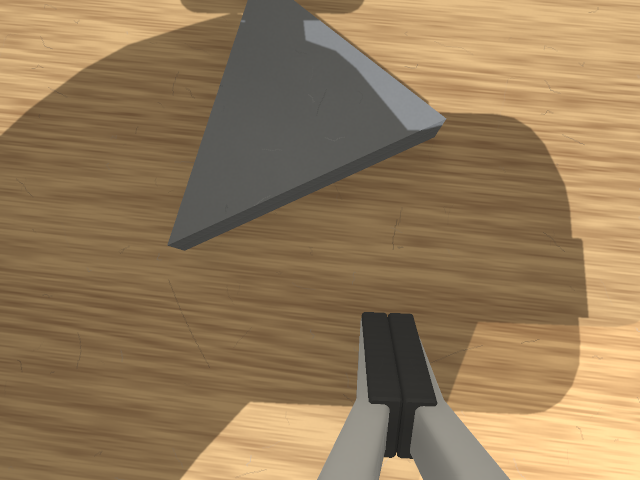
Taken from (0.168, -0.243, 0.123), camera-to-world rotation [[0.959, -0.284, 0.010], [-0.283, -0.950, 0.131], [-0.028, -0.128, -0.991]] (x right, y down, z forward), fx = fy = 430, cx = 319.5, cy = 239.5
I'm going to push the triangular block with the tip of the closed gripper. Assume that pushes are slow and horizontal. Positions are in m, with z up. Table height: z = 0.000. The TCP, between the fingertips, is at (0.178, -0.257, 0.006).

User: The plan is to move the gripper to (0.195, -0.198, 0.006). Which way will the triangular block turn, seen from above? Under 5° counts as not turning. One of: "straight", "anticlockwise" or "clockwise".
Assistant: anticlockwise

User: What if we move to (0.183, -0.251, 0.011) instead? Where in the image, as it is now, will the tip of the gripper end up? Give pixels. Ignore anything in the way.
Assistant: (400, 311)

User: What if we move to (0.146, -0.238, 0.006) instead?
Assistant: (250, 303)
